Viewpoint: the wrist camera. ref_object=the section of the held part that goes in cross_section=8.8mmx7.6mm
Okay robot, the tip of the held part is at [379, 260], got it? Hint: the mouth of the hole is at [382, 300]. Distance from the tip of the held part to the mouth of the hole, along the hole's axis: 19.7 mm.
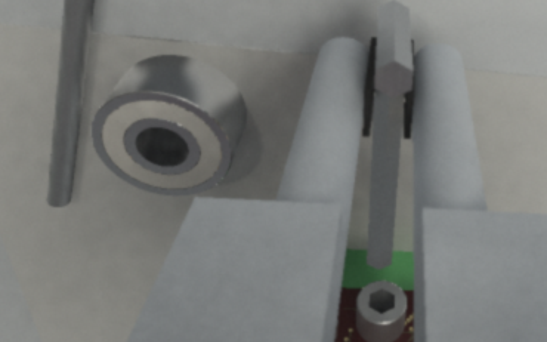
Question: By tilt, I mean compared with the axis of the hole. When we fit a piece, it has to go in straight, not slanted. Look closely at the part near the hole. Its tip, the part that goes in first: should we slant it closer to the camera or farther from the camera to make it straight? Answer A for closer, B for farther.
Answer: B
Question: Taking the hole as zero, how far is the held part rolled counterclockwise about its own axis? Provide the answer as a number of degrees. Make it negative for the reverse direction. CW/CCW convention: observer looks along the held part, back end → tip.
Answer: +2
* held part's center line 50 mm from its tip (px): [387, 124]
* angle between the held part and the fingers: 90°
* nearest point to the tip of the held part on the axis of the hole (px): [384, 261]
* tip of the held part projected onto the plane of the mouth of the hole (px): [376, 299]
